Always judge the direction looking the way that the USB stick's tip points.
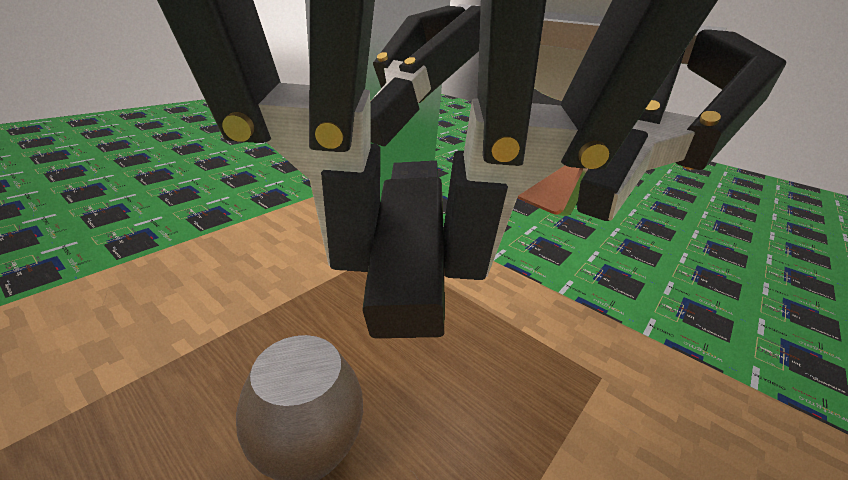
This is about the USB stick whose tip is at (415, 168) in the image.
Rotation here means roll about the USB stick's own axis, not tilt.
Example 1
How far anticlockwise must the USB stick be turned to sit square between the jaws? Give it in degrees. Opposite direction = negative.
-9
